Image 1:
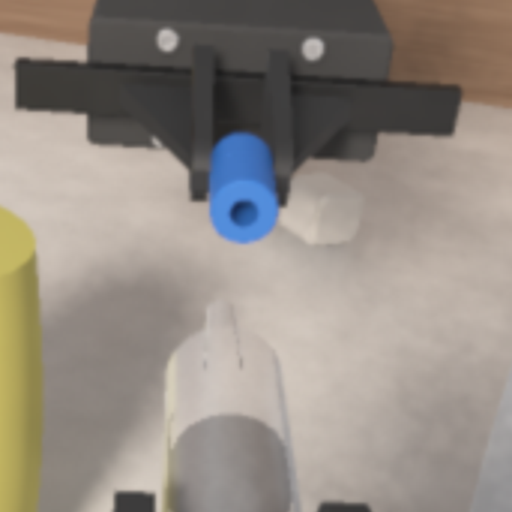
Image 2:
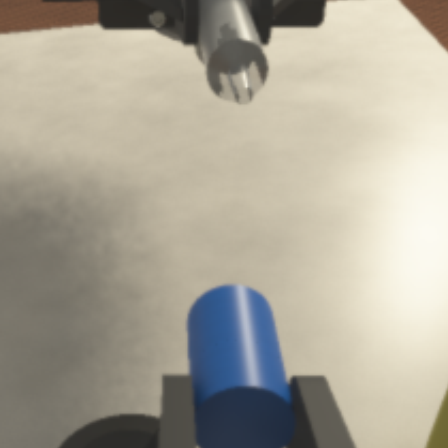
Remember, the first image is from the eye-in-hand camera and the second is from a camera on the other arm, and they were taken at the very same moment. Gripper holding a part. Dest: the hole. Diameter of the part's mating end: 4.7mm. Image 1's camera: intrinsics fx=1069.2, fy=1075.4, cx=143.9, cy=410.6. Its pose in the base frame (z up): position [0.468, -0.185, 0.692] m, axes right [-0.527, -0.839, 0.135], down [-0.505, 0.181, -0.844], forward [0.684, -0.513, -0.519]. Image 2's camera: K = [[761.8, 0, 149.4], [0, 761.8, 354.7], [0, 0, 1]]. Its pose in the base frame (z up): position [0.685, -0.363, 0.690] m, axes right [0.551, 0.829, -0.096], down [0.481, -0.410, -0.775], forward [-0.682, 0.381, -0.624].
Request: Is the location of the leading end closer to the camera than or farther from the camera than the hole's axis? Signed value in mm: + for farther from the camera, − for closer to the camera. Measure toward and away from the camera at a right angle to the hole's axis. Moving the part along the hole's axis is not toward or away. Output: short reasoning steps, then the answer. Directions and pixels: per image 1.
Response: Image 1: leading end at (220, 312), hole at (244, 213)
Image 2: leading end at (243, 95), hole at (229, 320)
Let g be the gap along the axis, d the offset away from image 1's camera, and s the offset to the right in image 1
s ≈ -4.3 mm
In image 1 it looks 12.4 mm out along the axis: 0.42 g + 0.91 d + 0.02 s = 12.4
In image 2 it looks 44.9 mm out along the axis: 0.54 g - 0.8 d + 0.24 s = 44.9
Solving: g = 62.6 mm, d = -15.2 mm
Answer: -15.2
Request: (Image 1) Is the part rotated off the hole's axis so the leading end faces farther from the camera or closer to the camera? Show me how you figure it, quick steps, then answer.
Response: If it were straight, the part would be seen about 30° from end-on
It's seen about 28° from end-on
Its rear end leans 30 - 28 = 2° closer to the camera, so its leading end points farther from the camera
Answer: farther
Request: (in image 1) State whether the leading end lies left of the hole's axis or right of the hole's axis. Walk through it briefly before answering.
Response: Leading end at (220, 312), hole at (244, 213)
Gap along the axis ≈ 62.5 mm
Pushed straight in, it lands at (216, 137)
Its miss has a component of 23.7 px left
Scale that way ≈ 5.51 px/mm
Offset = 23.7 / 5.51 = 4.3 mm
Answer: left
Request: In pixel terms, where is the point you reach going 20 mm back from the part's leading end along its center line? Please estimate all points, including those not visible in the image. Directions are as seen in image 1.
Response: (224, 394)
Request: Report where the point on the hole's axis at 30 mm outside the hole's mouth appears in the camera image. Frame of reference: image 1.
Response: (249, 291)
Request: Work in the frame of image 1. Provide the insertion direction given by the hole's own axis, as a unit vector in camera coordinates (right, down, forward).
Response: [0.05, -0.57, 0.82]
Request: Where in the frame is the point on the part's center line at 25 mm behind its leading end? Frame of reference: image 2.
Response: (234, 59)
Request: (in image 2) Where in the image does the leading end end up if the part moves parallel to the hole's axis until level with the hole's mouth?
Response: (281, 232)
